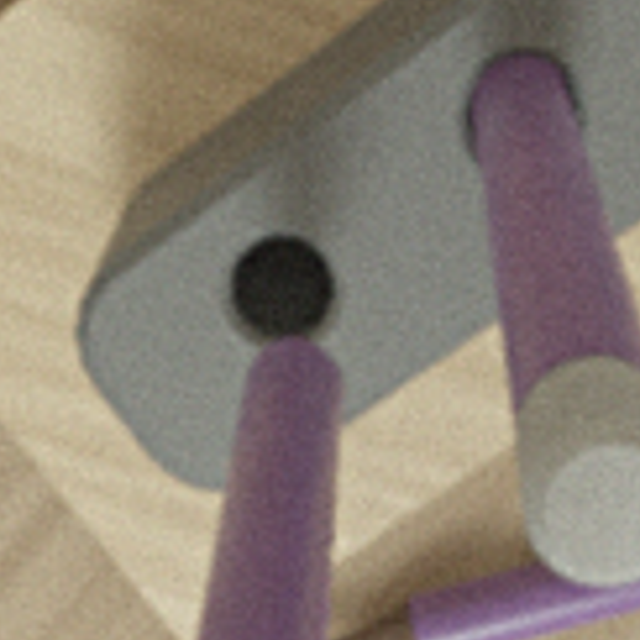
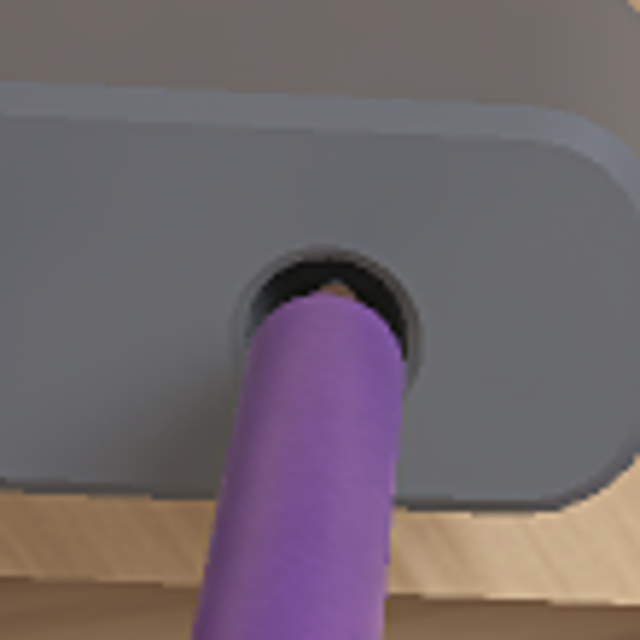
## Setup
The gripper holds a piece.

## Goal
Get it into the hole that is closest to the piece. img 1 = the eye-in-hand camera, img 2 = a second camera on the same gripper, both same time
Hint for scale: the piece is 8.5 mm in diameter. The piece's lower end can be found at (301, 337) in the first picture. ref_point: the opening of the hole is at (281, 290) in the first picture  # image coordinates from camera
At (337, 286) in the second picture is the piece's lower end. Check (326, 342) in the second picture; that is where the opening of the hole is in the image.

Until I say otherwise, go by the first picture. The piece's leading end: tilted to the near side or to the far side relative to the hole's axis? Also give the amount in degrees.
near side, 1°
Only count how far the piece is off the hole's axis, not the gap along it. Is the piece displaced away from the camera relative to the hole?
Yes
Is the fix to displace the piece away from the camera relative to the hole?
No
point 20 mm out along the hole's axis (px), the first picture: (270, 354)
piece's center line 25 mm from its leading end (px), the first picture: (289, 430)
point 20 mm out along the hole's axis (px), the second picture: (304, 470)
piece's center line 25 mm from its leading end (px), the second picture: (315, 440)
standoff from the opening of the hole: 1.9 mm
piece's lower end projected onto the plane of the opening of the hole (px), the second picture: (339, 275)
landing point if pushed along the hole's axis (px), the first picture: (302, 331)
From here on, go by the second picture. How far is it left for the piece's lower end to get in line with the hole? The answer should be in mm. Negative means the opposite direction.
0.1
